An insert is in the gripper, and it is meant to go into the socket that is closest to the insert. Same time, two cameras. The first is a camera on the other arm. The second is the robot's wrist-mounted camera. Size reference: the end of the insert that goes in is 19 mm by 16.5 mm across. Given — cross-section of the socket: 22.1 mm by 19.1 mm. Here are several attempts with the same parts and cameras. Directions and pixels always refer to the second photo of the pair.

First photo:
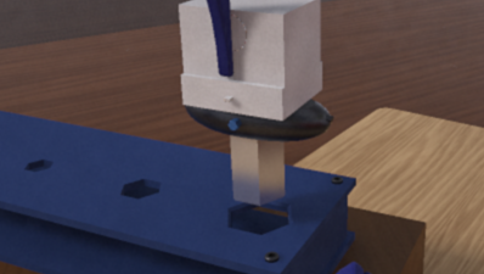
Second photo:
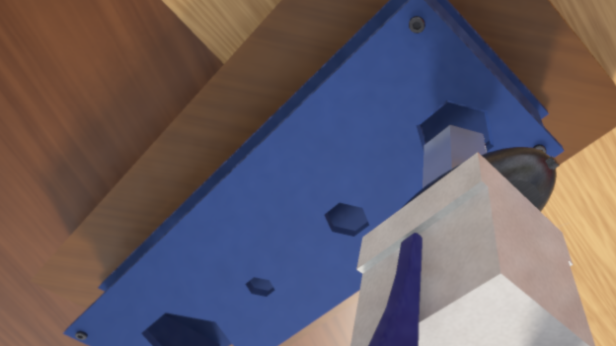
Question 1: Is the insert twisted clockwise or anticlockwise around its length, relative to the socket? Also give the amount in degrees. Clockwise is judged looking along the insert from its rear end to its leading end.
0 degrees
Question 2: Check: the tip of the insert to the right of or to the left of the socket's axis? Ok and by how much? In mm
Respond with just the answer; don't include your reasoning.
0.0 mm
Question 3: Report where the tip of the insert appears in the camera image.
(456, 152)
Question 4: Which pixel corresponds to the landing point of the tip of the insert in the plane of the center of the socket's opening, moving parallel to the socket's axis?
(455, 135)
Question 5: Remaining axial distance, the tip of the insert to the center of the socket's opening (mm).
8.8 mm

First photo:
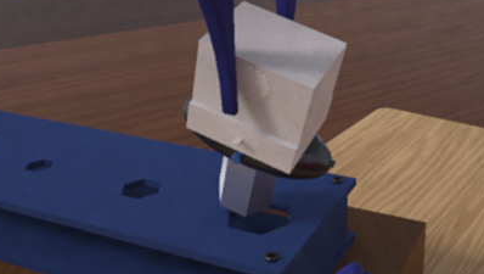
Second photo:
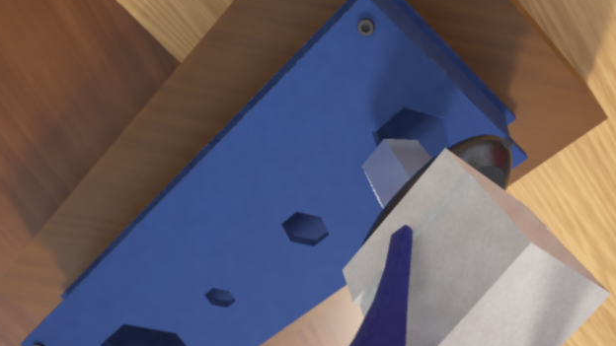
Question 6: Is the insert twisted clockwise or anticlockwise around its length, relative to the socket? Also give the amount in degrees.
anticlockwise, 3 degrees
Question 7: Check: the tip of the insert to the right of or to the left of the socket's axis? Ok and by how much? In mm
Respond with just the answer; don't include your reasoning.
left, 4.6 mm
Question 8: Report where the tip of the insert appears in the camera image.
(394, 164)
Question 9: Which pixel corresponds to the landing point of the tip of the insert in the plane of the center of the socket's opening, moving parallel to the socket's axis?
(396, 153)
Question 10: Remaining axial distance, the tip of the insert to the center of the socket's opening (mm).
5.6 mm
